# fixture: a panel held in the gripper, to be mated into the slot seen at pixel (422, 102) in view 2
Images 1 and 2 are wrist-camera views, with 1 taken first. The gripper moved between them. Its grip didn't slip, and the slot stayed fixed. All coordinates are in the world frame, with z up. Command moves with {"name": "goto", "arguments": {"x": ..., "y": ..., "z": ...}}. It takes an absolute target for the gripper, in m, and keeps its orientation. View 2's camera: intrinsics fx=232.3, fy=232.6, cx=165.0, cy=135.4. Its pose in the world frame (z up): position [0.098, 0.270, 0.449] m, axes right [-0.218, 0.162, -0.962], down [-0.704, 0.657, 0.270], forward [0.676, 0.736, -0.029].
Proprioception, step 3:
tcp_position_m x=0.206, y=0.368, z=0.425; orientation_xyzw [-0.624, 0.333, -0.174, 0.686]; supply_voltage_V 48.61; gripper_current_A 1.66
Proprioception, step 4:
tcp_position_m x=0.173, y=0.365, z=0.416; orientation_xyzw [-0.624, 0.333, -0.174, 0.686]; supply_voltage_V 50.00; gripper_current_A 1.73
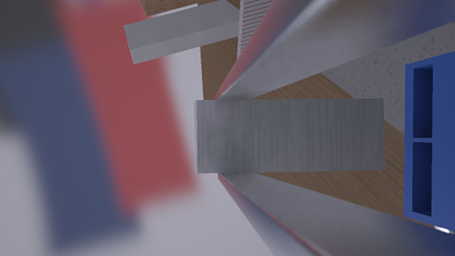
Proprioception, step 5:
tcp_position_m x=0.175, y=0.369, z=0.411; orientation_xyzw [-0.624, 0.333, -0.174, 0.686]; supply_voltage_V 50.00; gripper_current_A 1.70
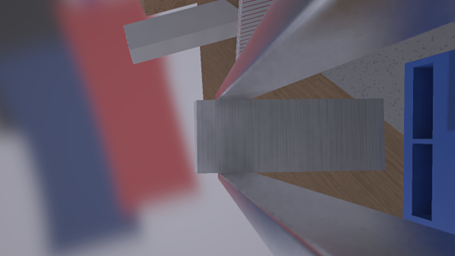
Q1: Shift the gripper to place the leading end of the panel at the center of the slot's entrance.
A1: {"name": "goto", "arguments": {"x": 0.182, "y": 0.361, "z": 0.384}}
